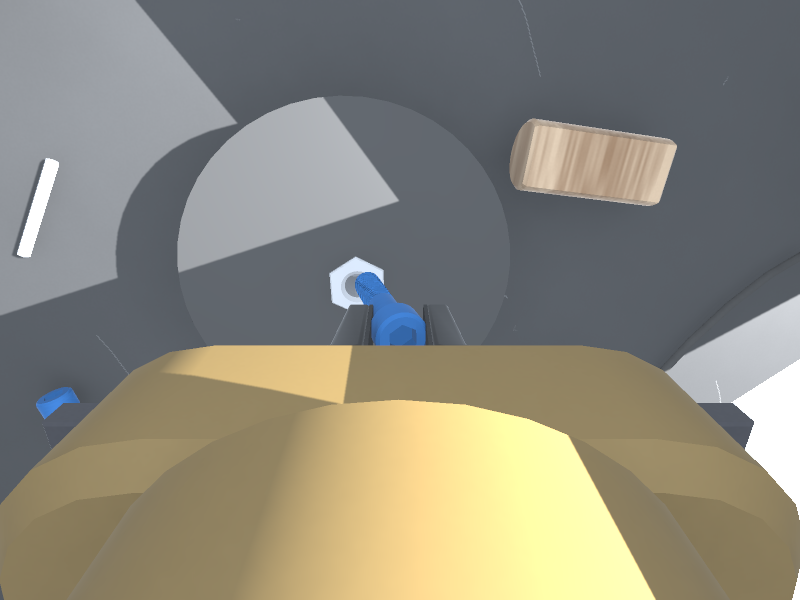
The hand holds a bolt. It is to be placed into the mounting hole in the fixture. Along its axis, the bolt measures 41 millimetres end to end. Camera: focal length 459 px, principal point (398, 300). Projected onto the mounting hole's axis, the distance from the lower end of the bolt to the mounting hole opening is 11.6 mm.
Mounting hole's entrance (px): (357, 286)
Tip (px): (367, 283)
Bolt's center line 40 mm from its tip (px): (401, 336)
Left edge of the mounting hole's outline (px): (345, 288)
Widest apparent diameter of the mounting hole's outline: 25 px
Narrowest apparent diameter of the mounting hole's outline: 23 px
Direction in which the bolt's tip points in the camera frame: [-0.26, -0.34, 0.91]
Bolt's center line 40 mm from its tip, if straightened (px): (378, 341)
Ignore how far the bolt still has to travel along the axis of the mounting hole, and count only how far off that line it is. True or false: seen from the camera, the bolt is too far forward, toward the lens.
True
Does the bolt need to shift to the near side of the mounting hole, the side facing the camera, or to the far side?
far
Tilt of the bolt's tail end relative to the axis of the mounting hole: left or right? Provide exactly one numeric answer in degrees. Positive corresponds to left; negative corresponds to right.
-8
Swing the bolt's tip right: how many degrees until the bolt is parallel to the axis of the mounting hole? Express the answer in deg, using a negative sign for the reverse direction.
+8
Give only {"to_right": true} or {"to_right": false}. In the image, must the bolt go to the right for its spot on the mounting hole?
{"to_right": false}
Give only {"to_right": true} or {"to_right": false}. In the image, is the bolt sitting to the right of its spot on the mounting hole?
{"to_right": true}
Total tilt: 8°
